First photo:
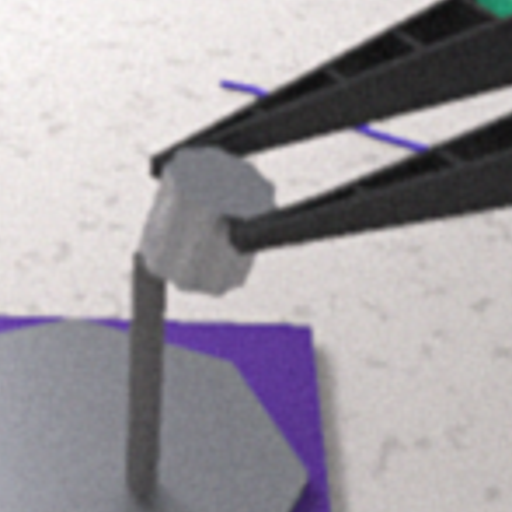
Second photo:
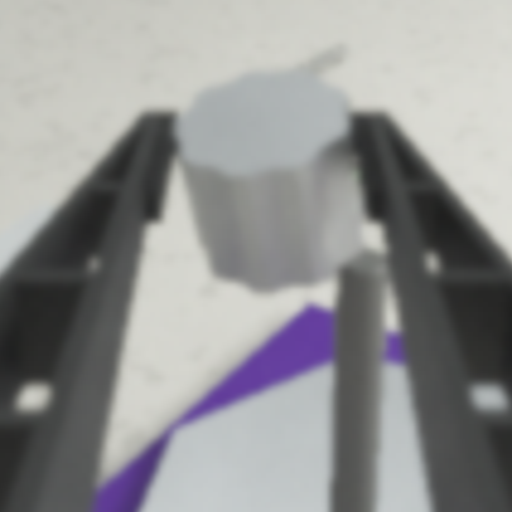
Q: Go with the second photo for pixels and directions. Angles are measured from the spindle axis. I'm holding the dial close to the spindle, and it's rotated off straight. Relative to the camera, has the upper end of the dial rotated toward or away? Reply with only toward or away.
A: toward

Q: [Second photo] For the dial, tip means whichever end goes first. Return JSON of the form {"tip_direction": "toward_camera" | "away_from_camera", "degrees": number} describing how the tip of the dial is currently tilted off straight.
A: {"tip_direction": "away_from_camera", "degrees": 13}

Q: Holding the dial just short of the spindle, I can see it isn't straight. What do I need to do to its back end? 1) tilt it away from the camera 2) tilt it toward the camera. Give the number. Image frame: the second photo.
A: 1

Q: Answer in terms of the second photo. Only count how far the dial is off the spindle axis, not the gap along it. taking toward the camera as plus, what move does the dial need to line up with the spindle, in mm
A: -3.4 mm

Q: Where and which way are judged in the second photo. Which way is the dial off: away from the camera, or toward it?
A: toward

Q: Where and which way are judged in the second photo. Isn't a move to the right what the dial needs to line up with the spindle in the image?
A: Yes

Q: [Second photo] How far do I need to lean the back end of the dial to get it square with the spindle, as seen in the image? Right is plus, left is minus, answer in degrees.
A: 8°

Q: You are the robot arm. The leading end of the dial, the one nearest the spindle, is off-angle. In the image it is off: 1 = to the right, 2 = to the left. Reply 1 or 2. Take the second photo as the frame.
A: 1
